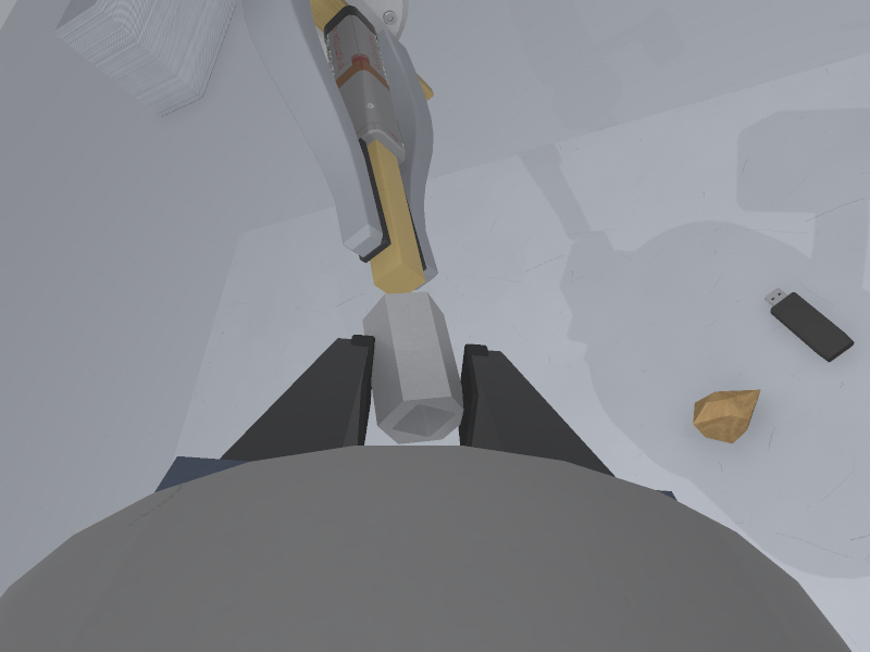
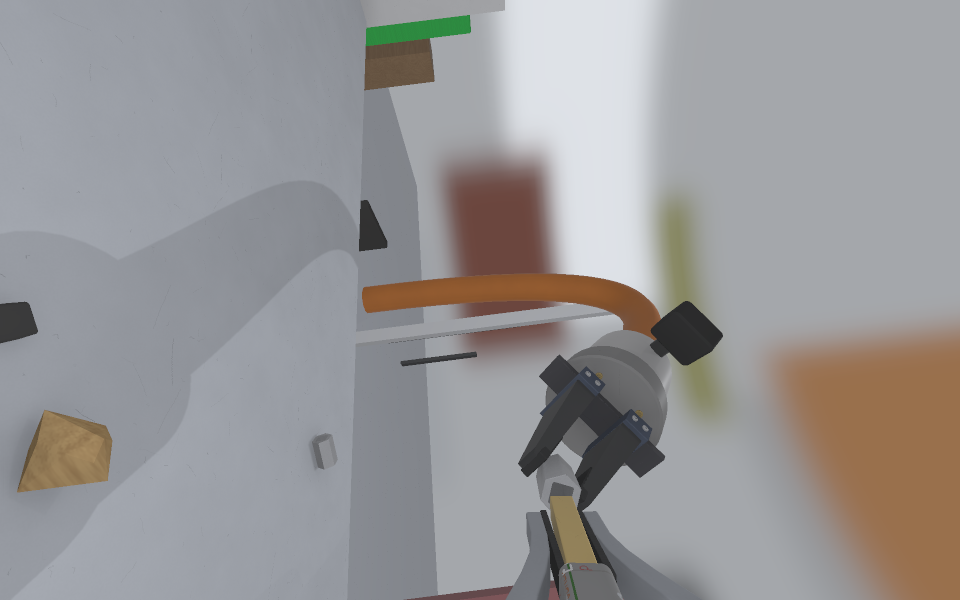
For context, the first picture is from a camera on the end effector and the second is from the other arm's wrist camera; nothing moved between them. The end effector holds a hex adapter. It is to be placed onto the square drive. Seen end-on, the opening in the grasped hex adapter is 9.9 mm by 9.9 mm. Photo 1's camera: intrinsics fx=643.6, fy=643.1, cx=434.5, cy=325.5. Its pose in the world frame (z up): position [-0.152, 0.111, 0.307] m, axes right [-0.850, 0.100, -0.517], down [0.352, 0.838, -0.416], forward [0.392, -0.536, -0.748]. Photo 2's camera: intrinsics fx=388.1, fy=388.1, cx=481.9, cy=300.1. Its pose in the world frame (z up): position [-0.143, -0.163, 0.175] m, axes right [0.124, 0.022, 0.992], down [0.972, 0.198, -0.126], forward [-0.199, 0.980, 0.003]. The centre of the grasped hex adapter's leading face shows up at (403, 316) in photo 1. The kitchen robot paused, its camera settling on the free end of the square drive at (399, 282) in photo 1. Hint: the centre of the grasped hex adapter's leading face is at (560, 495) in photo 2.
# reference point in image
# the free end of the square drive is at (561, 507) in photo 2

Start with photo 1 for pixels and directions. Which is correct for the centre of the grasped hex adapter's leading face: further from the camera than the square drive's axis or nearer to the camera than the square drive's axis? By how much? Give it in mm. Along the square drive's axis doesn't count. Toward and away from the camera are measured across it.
1 mm nearer
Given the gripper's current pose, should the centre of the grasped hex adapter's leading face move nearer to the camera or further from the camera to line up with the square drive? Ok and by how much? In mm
1 mm further
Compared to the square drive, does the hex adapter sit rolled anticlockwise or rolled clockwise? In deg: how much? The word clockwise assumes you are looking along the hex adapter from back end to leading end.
15° anticlockwise
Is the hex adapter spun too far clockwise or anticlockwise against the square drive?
anticlockwise
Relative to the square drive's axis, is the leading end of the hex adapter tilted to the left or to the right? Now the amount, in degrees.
0°
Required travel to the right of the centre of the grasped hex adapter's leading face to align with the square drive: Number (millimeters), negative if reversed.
1
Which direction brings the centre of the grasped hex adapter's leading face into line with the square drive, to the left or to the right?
Right
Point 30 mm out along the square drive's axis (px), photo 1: (419, 381)
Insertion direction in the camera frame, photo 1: [-0.18, -0.76, 0.63]
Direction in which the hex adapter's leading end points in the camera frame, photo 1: [-0.18, -0.76, 0.63]
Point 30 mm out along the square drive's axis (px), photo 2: (553, 479)
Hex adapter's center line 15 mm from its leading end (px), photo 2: (556, 482)
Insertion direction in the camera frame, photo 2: [-0.07, -0.06, -1.00]
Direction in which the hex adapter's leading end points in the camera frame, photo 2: [-0.07, -0.06, -1.00]
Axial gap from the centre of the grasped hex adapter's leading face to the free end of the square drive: 12 mm
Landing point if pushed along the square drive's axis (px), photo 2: (564, 507)
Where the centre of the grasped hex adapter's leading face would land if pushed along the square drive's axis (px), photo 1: (396, 280)
